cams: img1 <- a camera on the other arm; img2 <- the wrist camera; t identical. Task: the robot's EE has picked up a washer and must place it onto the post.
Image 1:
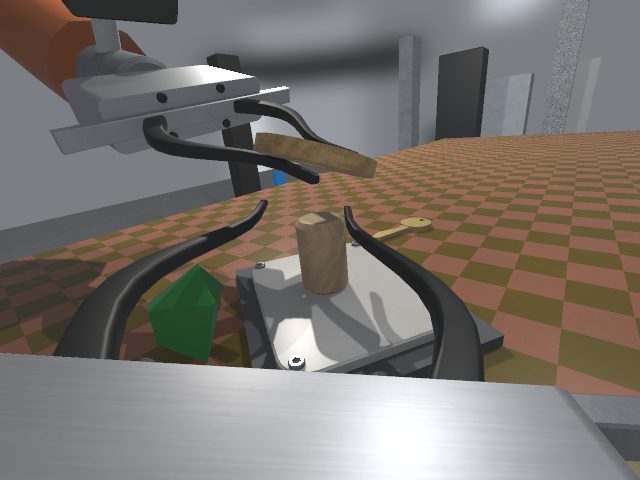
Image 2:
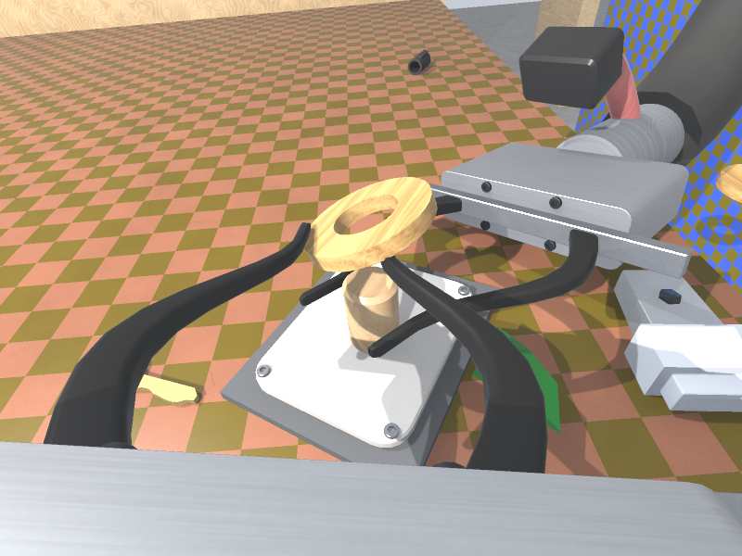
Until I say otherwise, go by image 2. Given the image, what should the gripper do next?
Swing the washer's upper end 19° right and 8° toward the camera, pivoting on its bottom. Move the washer 2.5 mm left and 2.3 mm toward the camera. Then guide it straight on.
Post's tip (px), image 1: (319, 217)
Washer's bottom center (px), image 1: (314, 165)
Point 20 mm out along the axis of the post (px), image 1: (314, 167)
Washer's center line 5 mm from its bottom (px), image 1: (317, 151)
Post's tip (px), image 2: (369, 281)
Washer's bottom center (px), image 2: (372, 228)
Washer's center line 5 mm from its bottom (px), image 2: (366, 215)
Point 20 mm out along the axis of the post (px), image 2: (365, 236)
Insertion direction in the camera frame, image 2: [0.07, 0.73, 0.67]
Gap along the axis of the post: 21.3 mm
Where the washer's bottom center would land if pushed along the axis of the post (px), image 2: (376, 276)
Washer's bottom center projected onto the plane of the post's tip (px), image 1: (319, 220)
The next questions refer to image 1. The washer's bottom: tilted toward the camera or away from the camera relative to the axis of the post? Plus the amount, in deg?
Toward, 9°
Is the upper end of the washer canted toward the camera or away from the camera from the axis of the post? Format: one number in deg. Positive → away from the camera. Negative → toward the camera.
+9
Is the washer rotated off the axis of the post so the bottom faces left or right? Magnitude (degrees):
Left, 18°
